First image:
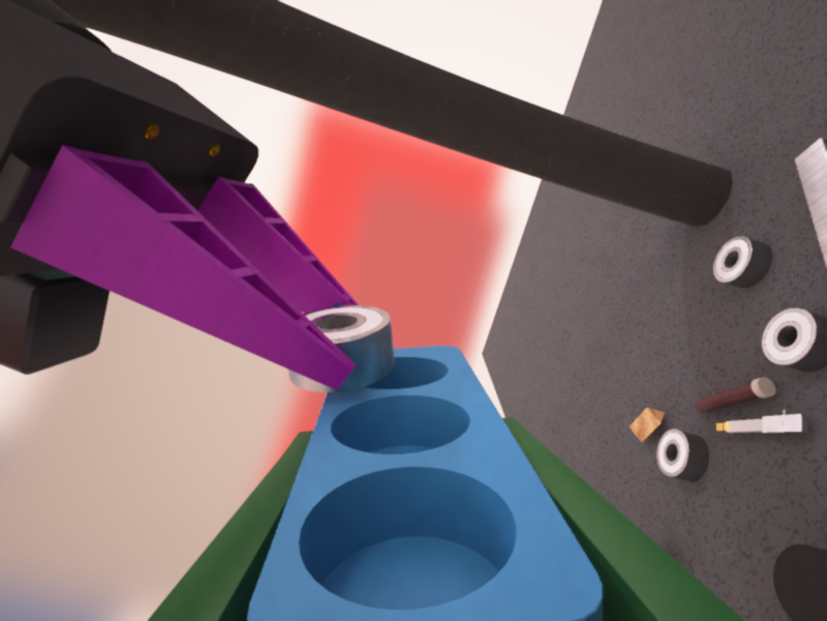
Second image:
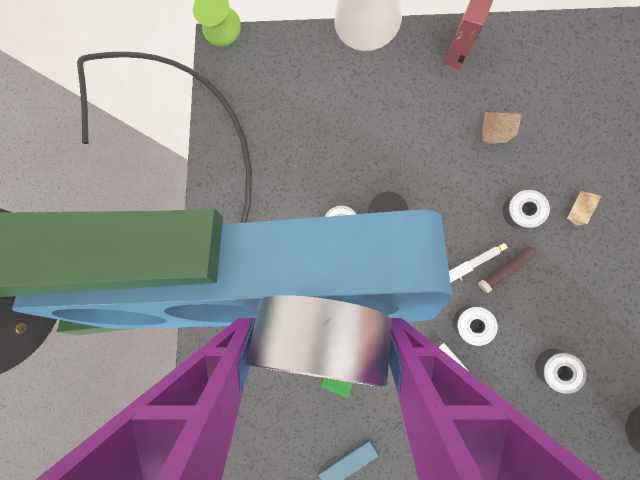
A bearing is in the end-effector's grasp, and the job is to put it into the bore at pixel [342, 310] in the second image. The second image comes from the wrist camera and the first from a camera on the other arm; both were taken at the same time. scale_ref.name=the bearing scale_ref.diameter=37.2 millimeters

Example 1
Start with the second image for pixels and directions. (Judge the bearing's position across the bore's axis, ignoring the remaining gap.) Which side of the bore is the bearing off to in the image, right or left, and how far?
Left, 5 mm

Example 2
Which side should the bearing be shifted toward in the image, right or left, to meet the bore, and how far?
Right, 5 mm

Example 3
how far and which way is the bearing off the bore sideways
5 mm left

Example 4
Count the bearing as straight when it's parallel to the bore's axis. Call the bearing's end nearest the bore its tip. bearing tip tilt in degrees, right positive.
8

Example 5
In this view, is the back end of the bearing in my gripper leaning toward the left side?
Yes

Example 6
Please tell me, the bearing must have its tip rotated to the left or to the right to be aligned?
To the left.

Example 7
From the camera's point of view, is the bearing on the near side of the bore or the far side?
The near side.
